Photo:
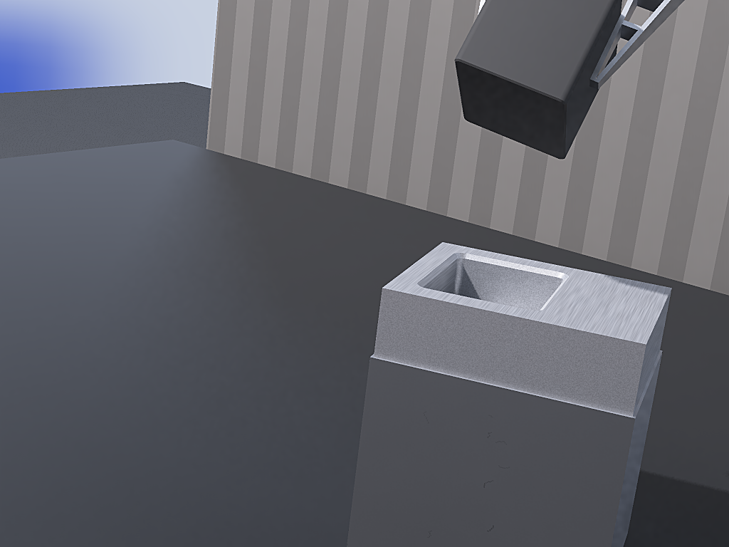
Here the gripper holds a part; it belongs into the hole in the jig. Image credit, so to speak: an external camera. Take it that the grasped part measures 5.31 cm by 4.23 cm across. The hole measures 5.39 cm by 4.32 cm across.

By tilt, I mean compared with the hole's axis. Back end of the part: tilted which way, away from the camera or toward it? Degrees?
Away from the camera, 30°
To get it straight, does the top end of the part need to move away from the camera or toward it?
Toward
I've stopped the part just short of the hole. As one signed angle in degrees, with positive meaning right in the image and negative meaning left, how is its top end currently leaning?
17°
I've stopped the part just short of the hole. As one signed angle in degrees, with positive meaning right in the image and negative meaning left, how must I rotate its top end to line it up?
-17°
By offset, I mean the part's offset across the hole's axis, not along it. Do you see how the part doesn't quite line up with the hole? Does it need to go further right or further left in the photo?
It needs to go further right.
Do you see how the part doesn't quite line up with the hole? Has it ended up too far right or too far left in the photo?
It's ended up too far left.
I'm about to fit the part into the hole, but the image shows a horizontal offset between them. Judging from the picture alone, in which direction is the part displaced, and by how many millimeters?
Left, 3 mm.
